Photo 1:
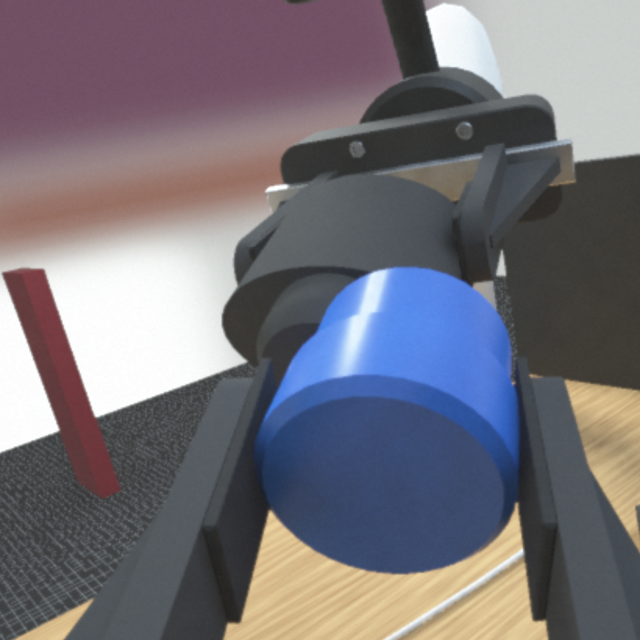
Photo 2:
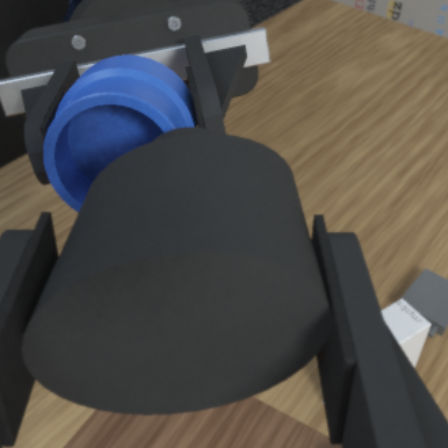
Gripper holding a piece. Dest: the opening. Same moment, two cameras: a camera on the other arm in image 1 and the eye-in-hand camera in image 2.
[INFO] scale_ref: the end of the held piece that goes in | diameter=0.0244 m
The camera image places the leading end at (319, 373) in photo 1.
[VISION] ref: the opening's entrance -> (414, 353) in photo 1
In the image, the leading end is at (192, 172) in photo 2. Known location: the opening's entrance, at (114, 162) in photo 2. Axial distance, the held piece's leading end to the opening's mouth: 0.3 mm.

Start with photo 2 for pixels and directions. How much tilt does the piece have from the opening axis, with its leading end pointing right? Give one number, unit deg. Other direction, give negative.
-1

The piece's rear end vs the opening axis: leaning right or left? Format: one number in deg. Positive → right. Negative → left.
1
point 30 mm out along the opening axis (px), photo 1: (434, 269)
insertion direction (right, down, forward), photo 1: [-0.10, 0.57, -0.81]
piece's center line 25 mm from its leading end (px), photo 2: (187, 223)
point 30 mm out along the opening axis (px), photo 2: (89, 223)
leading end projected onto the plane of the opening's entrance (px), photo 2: (192, 172)
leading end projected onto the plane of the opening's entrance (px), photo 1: (319, 374)

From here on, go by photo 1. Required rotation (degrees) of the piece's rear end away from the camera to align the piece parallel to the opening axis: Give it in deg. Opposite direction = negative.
-1

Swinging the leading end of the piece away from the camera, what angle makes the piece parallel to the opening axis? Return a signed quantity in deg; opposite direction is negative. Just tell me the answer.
1

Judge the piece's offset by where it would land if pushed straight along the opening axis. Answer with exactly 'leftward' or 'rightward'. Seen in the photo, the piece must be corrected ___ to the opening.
rightward

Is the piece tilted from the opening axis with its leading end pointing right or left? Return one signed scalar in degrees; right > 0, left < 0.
0

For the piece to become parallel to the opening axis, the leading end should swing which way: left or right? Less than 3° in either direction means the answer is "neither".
neither
